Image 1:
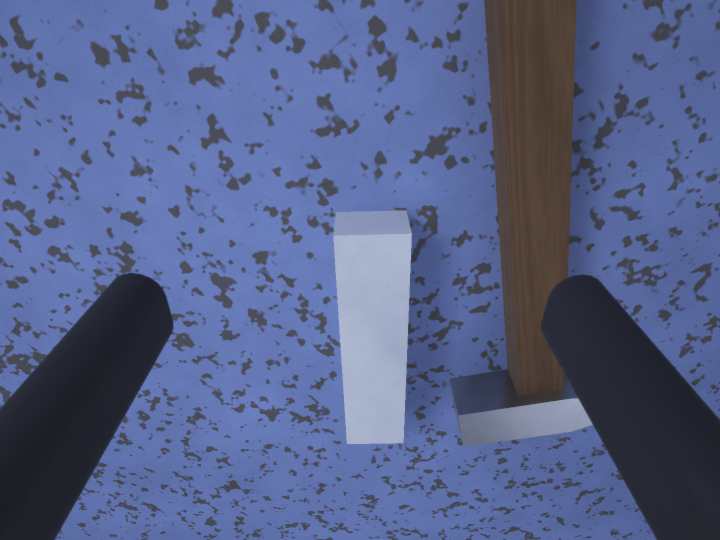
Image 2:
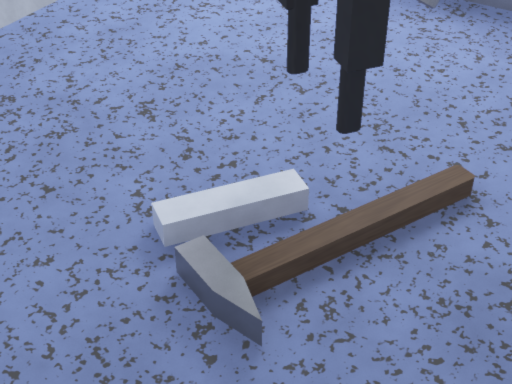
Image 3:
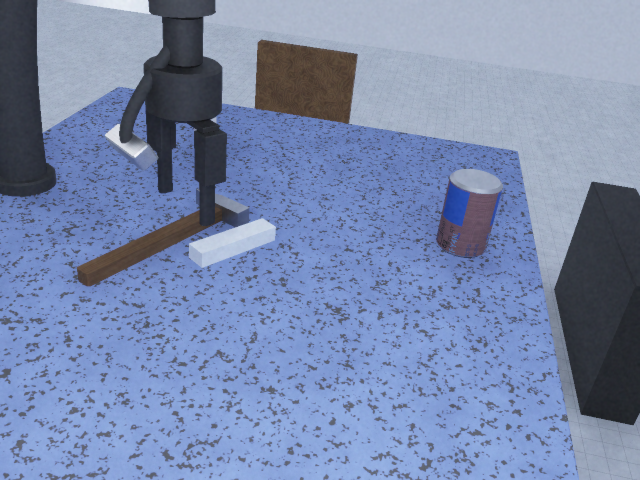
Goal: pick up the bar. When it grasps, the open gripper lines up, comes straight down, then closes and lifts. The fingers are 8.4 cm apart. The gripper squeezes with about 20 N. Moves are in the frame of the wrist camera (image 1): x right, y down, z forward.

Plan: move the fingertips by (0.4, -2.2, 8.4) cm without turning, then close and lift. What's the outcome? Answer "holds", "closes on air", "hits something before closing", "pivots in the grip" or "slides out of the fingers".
holds
